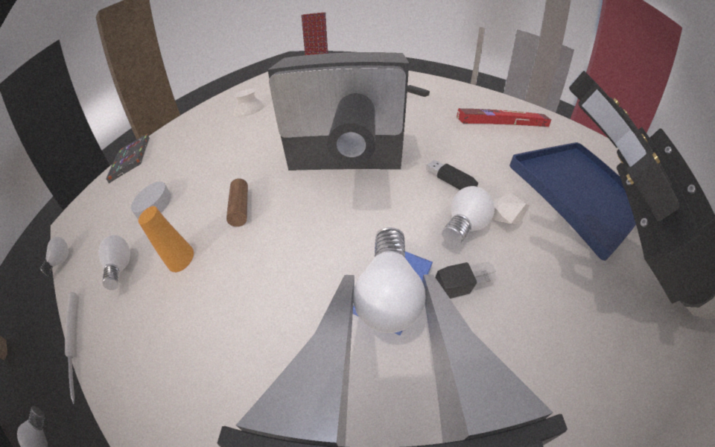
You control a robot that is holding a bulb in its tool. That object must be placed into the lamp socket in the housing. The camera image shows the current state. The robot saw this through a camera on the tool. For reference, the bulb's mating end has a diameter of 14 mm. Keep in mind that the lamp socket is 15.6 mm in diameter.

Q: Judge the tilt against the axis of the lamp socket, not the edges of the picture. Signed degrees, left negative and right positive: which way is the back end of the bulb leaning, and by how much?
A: -2°

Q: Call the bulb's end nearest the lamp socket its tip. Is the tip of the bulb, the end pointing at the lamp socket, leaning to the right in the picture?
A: Yes

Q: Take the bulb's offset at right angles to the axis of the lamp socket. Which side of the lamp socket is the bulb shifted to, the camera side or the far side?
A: The far side, 23.1 mm.

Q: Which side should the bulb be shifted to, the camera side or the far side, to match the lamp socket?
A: The camera side, 23.1 mm.

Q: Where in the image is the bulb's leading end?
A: (389, 235)

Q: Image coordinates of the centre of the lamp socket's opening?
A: (351, 145)

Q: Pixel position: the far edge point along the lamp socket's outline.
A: (351, 157)

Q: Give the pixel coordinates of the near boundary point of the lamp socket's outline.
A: (350, 132)

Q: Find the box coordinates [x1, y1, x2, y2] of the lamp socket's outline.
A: [336, 132, 365, 157]

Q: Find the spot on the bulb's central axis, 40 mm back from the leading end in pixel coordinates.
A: (388, 317)

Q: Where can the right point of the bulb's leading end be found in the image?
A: (404, 236)

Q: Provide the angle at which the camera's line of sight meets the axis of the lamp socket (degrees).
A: 31°

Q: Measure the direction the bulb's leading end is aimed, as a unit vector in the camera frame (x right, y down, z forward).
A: [0.05, -0.77, 0.64]

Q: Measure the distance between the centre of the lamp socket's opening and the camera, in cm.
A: 14.1 cm

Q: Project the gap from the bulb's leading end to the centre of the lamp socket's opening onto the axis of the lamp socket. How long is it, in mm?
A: 42.9 mm

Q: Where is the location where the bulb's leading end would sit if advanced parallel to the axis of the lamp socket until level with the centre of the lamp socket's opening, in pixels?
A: (386, 179)

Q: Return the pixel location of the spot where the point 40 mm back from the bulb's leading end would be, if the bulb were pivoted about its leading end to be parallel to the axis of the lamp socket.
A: (393, 315)
